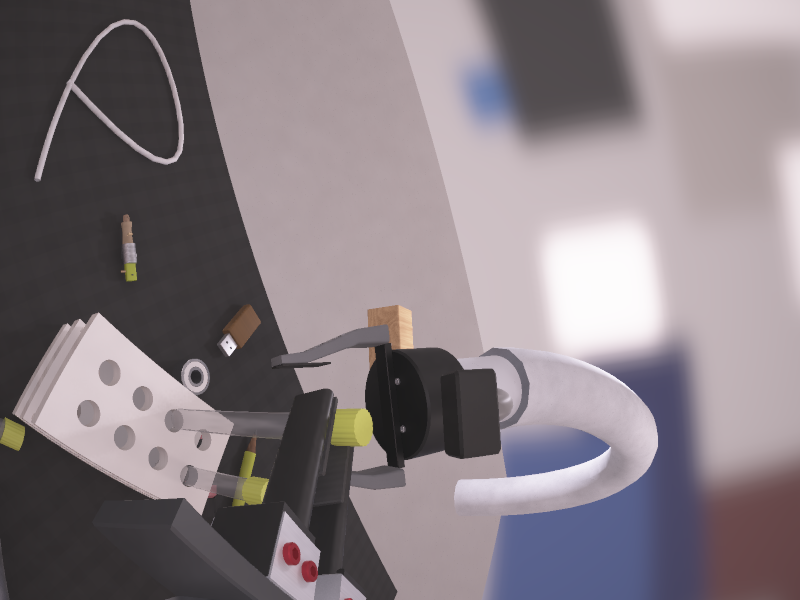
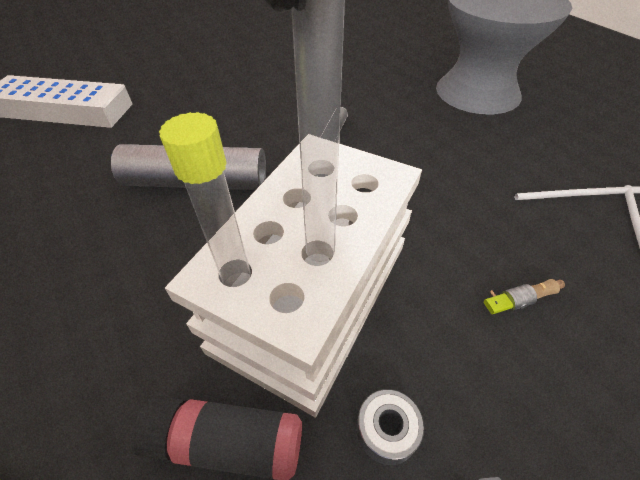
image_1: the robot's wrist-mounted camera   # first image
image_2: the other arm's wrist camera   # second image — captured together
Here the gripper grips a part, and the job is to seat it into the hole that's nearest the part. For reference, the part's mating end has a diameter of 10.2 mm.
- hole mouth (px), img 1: (174, 420)
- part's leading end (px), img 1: (178, 418)
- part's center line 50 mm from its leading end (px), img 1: (248, 424)
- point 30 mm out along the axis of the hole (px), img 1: (211, 424)
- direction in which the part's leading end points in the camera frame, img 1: [-0.91, 0.15, 0.40]
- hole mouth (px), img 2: (317, 252)
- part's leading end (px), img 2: (320, 251)
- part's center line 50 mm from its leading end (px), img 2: (319, 127)
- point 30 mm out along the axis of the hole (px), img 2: (315, 190)
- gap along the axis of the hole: 2.5 mm
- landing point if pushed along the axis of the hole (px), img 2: (320, 255)
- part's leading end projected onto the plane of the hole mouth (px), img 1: (175, 418)
